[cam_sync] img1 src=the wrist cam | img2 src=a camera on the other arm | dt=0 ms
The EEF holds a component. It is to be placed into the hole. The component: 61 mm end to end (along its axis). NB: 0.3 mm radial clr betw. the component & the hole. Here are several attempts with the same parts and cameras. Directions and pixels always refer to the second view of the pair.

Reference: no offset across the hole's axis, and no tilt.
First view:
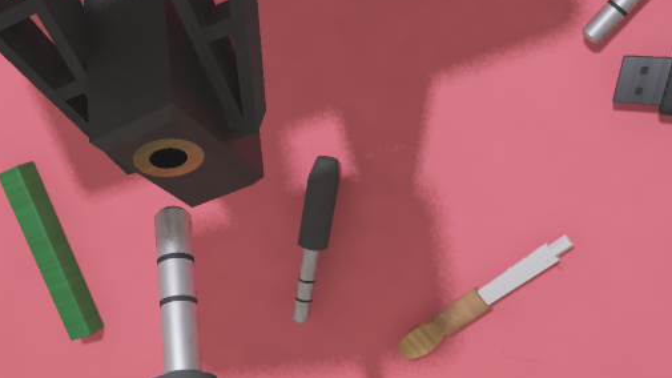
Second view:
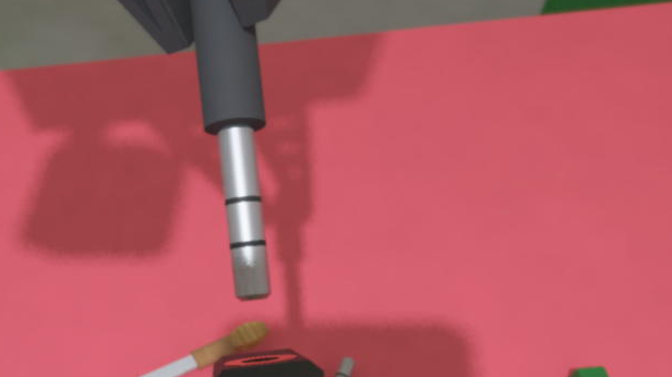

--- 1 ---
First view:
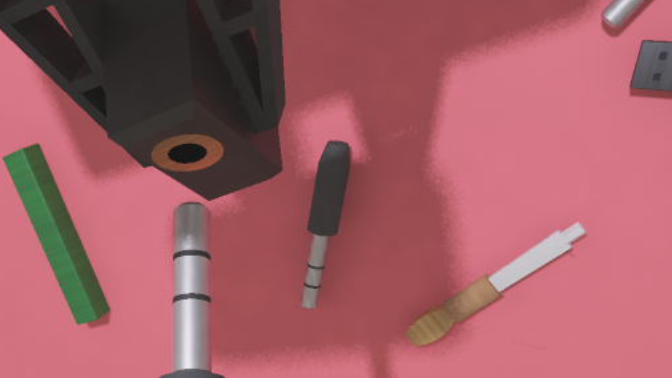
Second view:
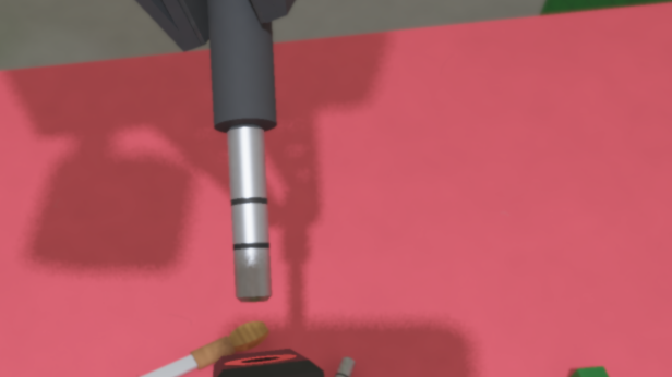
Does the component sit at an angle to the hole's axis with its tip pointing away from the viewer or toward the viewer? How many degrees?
Away, 2.0°
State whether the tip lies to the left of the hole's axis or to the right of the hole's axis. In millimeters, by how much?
0.0 mm

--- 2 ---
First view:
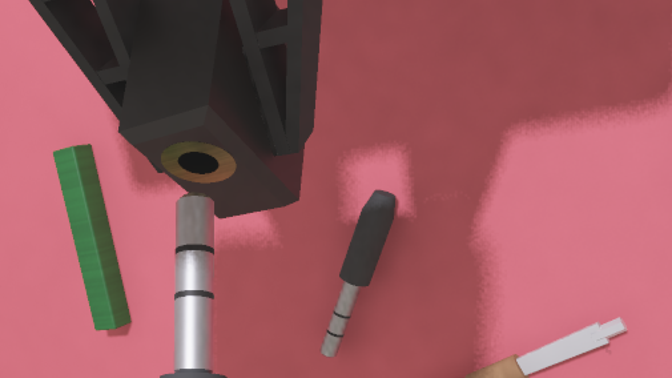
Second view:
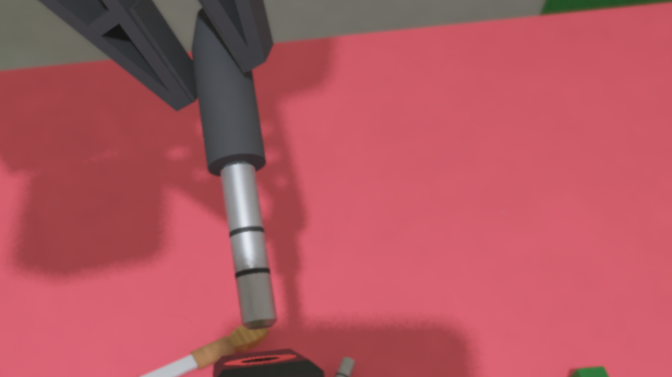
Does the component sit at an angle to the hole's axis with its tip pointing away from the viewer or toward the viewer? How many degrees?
Toward, 9.4°
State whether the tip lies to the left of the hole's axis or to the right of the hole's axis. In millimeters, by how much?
Right, 0.6 mm

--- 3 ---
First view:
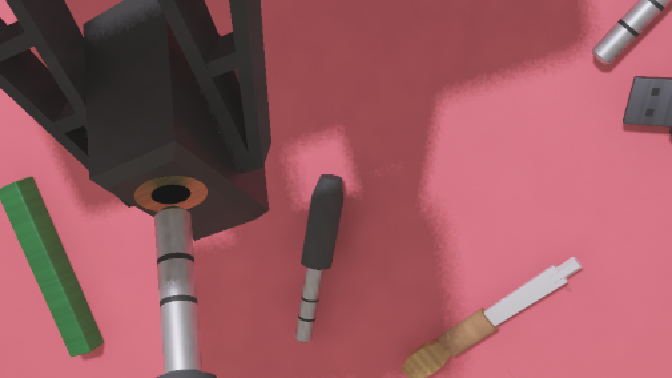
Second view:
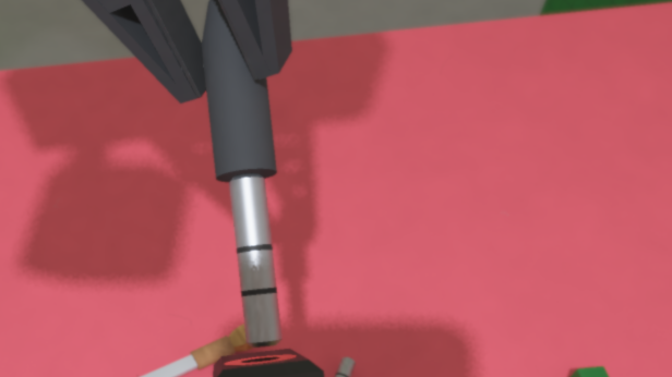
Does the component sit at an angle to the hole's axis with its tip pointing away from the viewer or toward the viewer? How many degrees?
0.0°
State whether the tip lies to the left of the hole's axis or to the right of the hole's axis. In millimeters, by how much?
Right, 1.0 mm

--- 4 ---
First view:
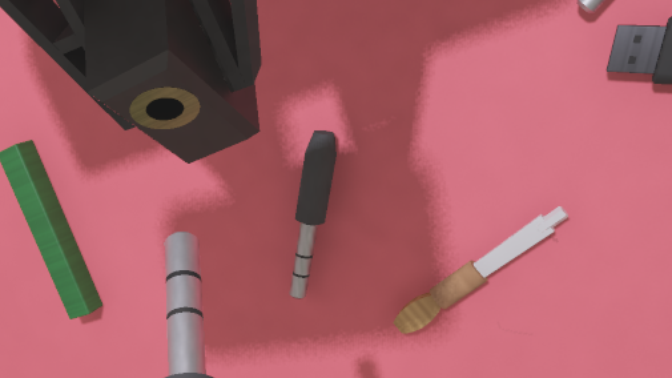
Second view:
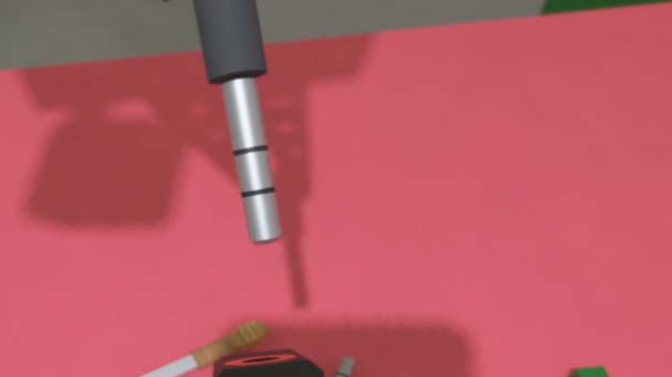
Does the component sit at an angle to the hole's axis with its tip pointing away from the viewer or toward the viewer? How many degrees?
Away, 10.4°
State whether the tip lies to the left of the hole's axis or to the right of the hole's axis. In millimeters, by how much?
Right, 3.4 mm

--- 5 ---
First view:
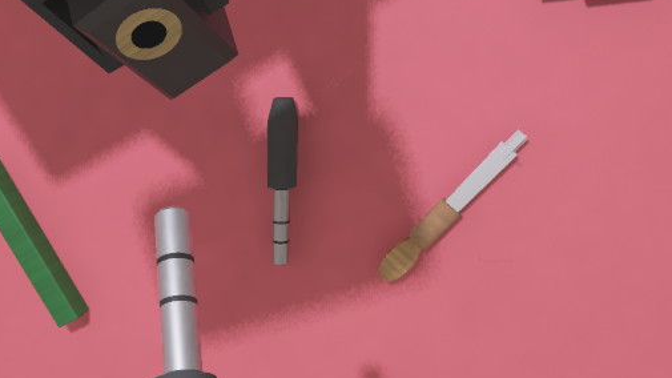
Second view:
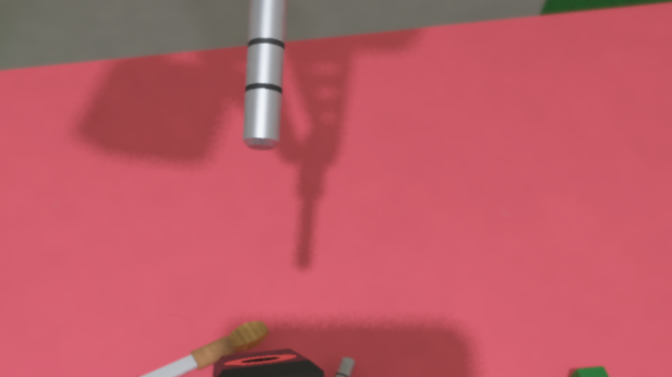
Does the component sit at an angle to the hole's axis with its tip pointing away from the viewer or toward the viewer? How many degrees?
Away, 1.4°
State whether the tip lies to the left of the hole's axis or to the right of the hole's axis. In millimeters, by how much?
Right, 4.0 mm
